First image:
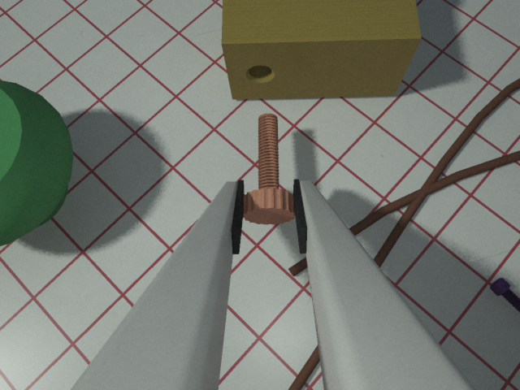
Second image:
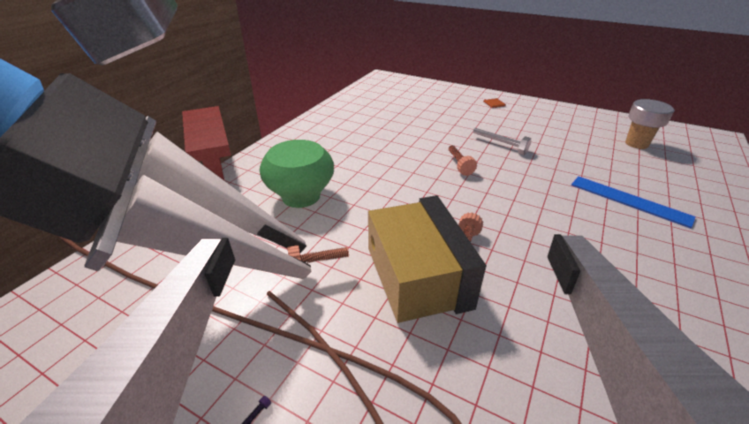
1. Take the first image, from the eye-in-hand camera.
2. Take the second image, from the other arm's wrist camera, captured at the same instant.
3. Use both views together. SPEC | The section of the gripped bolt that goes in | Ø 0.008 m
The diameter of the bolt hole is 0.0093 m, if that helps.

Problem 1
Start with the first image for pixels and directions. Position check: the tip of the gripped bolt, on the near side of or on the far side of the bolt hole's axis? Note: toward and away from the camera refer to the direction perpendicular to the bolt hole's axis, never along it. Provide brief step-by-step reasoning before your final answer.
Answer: The first image: leading end at (268, 118), bolt hole at (260, 74)
The second image: leading end at (348, 251), bolt hole at (372, 242)
Let g be the gap along the axis, d the offset away from the first image's camera, and s the offset to the right in the first image
s ≈ 3.0 mm
In the first image it looks 16.8 mm out along the axis: 0.82 g + 0.57 d - 0.01 s = 16.8
In the second image it looks 3.4 mm across the axis (down is positive): 0.71 d + 0.7 s = 3.4
Solving: g = 19.3 mm, d = 1.8 mm
So: Far side
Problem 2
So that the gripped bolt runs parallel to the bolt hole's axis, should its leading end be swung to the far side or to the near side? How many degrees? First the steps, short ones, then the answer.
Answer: If it were straight, the gripped bolt would be seen about 61° from end-on
It's seen about 58° from end-on
Its tail end leans 61 - 58 = 3° to the near side, so its leading end points to the far side
So: 3° to the near side
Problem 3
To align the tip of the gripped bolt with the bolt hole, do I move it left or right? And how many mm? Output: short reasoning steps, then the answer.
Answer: Leading end at (268, 118), bolt hole at (260, 74)
Gap along the axis ≈ 19.2 mm
Pushed straight in, it lands at (267, 76)
Its miss has a component of 7.3 px right
Scale that way ≈ 2.43 px/mm
Offset = 7.3 / 2.43 = 3.0 mm
So: 3.0 mm left
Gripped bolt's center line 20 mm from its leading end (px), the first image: (268, 163)
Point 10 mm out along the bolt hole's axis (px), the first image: (260, 95)
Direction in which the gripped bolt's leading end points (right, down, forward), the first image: [-0.01, -0.93, 0.36]
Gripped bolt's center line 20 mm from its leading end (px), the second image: (320, 256)
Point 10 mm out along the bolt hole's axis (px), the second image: (359, 245)
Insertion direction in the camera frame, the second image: [0.96, -0.16, 0.21]
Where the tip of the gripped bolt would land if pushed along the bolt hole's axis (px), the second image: (373, 247)
